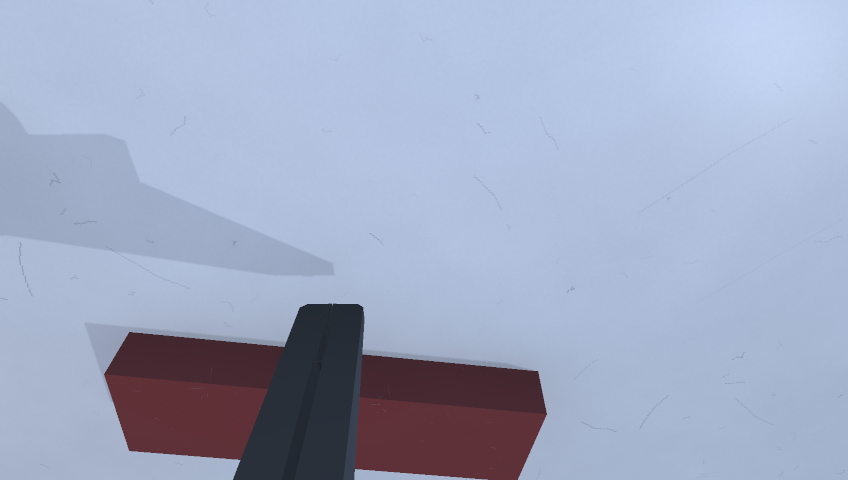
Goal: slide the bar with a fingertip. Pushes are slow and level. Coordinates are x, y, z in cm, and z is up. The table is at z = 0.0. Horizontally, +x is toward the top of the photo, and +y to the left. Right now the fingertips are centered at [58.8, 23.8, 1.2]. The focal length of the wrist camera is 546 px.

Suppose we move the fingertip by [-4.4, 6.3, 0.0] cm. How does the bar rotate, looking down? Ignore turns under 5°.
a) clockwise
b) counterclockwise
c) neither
b

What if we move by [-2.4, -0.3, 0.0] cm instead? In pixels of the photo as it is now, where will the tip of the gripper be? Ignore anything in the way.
[352, 370]
